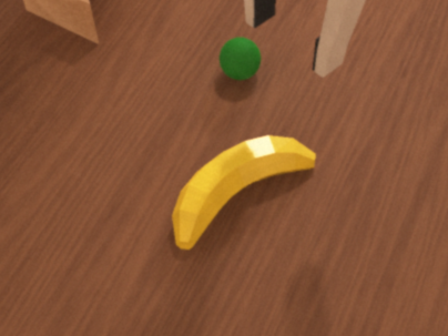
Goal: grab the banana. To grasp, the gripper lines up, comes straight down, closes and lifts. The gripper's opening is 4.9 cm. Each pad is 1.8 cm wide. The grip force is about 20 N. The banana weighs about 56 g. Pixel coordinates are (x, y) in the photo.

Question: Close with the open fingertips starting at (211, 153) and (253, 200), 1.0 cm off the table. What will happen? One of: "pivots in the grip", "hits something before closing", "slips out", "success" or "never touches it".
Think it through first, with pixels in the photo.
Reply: Way in: clear.
The fingers overlap it by 1.7 cm from their tips.
Width at the pads: 3.2 cm
Once gripped, the pads press on it head-on.
Weight: about 56 g
Center of mass: (235, 177), 0.5 cm horizontally from the middle of where it's gripped
The pads can hold that.
Answer: success
